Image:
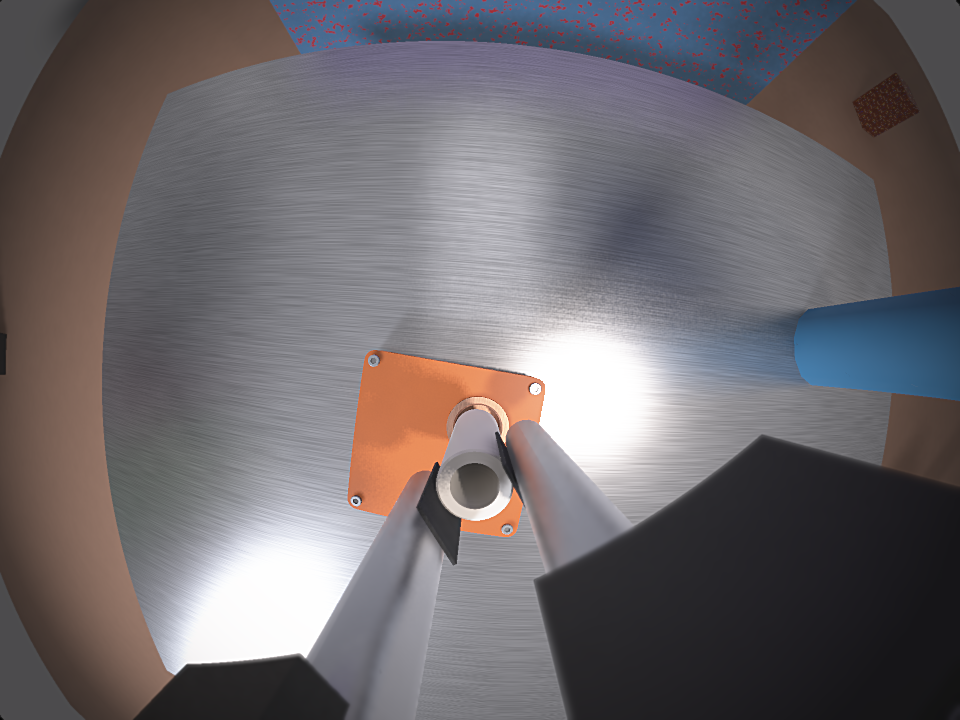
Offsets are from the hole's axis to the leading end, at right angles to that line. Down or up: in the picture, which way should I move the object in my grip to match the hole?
down
